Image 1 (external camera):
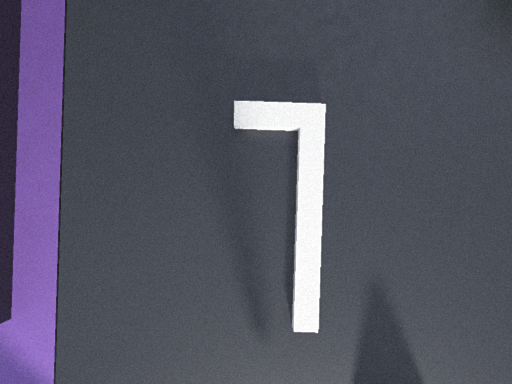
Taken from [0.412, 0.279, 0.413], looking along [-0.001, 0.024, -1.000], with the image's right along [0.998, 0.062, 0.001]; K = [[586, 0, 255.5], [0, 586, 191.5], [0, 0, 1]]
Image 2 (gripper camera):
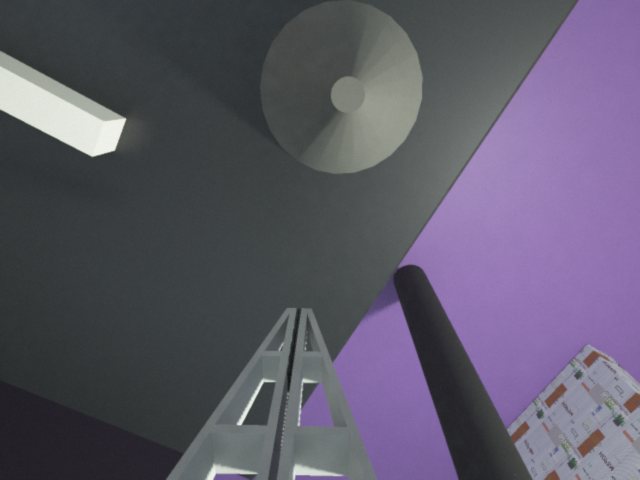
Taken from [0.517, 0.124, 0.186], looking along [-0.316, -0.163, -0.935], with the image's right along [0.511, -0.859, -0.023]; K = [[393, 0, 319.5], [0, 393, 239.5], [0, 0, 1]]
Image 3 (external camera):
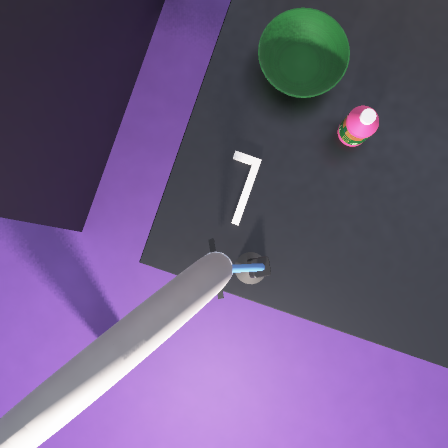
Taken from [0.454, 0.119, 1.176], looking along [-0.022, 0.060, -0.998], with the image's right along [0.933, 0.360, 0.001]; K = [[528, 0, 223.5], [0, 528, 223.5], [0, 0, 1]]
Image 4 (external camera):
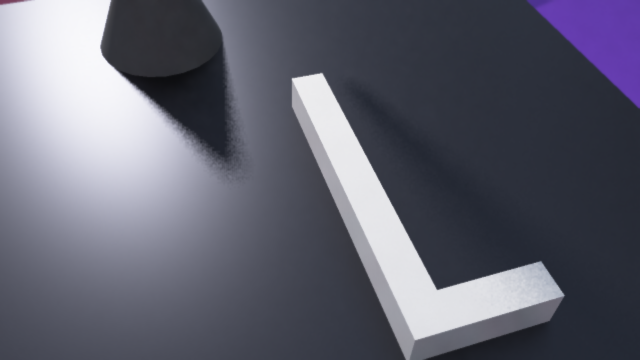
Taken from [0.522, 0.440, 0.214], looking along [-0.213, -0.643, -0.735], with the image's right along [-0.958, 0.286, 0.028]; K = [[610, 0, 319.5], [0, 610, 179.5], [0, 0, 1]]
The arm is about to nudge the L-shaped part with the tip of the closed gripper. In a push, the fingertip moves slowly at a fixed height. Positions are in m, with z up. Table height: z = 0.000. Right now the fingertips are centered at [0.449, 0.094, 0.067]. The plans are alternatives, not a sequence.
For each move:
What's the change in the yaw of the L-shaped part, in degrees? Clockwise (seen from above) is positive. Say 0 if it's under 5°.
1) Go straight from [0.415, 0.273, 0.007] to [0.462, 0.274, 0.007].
-19
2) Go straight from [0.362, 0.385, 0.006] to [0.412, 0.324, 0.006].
0
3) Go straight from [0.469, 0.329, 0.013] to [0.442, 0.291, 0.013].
-11
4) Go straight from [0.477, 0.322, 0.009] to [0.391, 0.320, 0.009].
-40
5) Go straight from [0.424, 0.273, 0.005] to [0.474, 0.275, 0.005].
-27
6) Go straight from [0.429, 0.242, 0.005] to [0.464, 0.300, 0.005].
-27
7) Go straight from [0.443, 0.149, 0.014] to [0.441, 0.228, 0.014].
0
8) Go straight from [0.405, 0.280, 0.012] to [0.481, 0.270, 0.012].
-28
